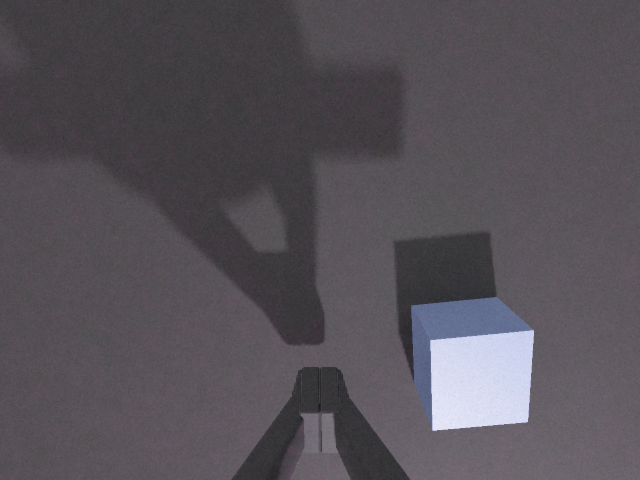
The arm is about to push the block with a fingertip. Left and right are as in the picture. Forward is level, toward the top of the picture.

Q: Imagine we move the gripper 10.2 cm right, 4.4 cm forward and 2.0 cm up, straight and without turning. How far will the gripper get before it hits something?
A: About 3.7 cm
